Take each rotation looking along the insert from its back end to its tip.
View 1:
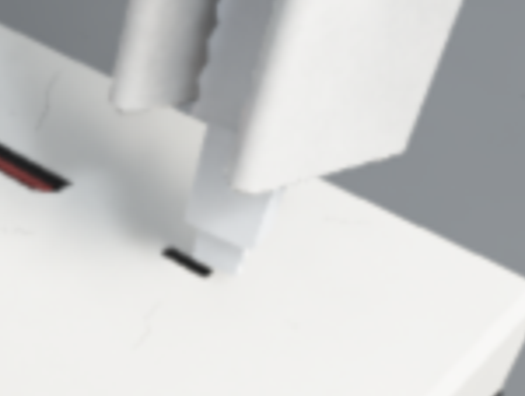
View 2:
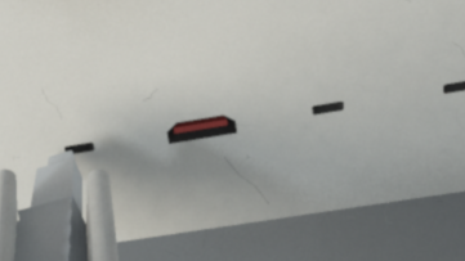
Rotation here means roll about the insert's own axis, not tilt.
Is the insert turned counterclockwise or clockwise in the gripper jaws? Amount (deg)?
counterclockwise, 21.6°

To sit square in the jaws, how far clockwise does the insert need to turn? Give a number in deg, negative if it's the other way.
21.6
